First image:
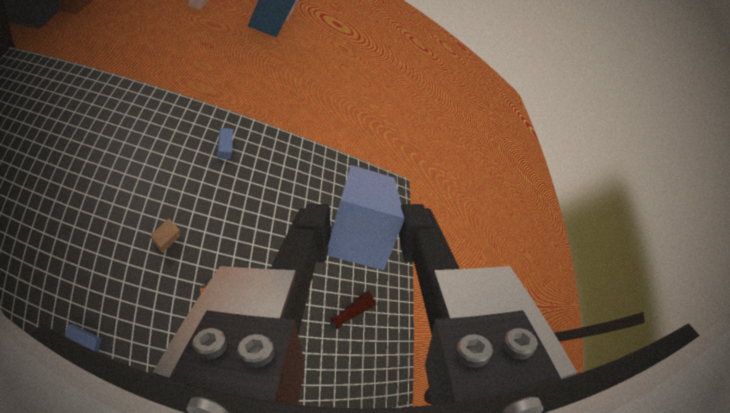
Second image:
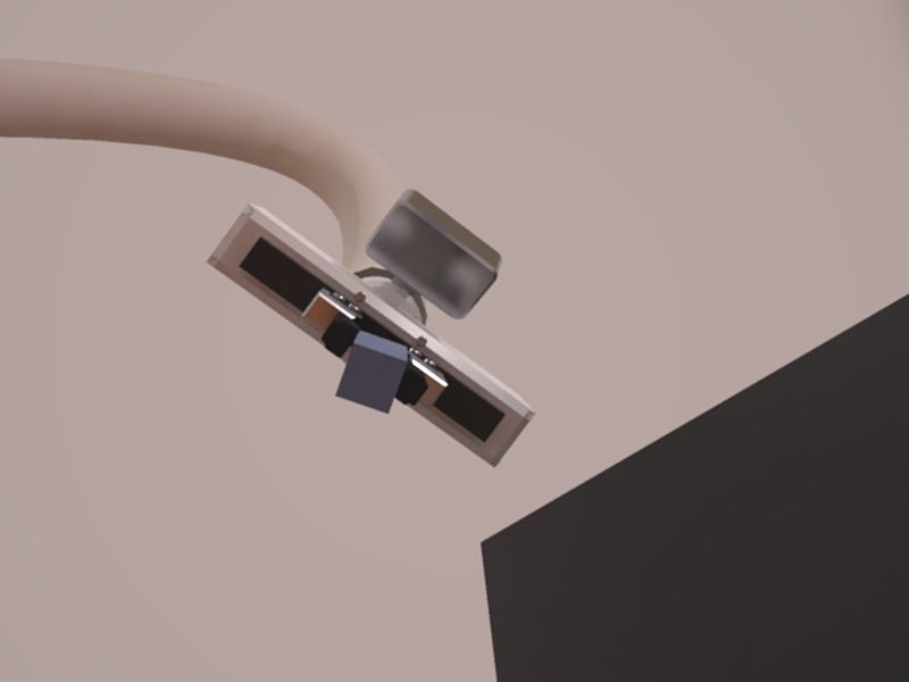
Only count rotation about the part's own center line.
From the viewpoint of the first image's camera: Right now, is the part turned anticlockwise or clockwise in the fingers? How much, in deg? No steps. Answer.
clockwise, 17°
